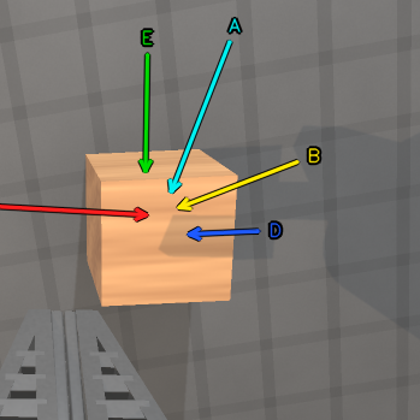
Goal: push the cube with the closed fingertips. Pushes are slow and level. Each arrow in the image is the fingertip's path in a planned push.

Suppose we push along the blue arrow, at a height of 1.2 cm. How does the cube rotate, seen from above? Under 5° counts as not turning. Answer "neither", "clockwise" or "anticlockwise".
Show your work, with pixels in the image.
The push goes from [258, 231] to [189, 234].
In the image, it goes mostly left.
The center of mass is at [153, 222]. Projected to the push's height, it's at [147, 214].
The push's line passes below the center of mass.
Pushing left, below the center of mass, turns it clockwise.
Answer: clockwise
